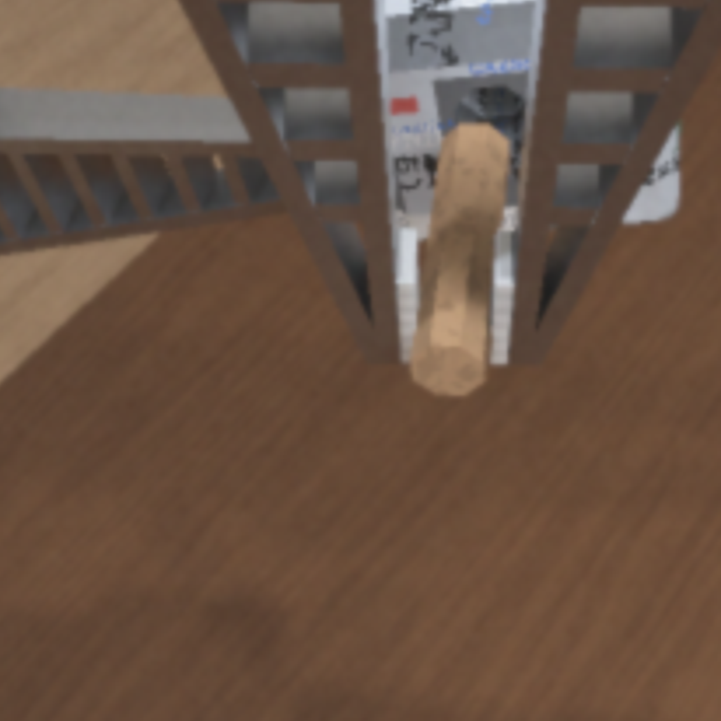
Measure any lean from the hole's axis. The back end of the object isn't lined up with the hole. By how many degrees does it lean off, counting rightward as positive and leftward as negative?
-3.1°

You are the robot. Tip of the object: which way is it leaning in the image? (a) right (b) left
a

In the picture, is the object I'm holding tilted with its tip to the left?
No

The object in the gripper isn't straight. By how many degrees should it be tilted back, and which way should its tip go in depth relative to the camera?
1.8°, tip away from the camera

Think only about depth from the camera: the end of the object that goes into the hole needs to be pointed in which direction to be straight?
Away from the camera

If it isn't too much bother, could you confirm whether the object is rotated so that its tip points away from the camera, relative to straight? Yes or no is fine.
No

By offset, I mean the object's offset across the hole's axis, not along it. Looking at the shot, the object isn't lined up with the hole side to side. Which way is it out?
Left

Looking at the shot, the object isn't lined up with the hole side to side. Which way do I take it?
Right

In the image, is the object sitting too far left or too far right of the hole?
Left
